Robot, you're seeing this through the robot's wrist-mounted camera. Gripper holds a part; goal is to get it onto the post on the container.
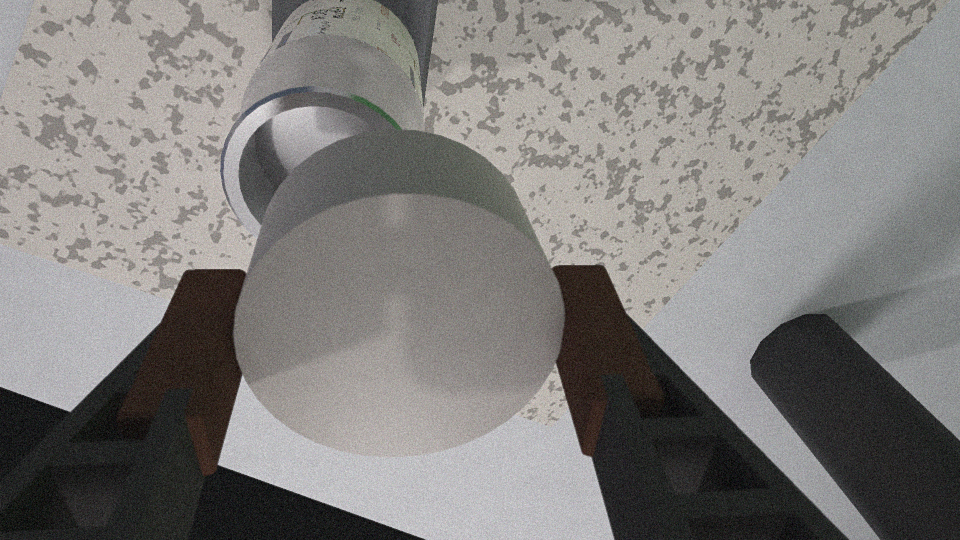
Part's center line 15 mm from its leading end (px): (402,304)
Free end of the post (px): (323,184)
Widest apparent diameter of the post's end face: 196 px
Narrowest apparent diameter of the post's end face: 168 px
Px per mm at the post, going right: 4.8

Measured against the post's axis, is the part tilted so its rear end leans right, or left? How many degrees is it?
2° right

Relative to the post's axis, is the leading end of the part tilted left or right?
Left

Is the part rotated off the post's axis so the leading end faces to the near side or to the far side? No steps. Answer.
Far side
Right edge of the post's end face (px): (416,196)
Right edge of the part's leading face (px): (525,268)
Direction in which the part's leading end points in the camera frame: [-0.15, -0.52, 0.84]
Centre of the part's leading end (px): (399,257)
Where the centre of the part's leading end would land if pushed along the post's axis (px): (398,183)
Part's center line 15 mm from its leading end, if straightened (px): (399,307)
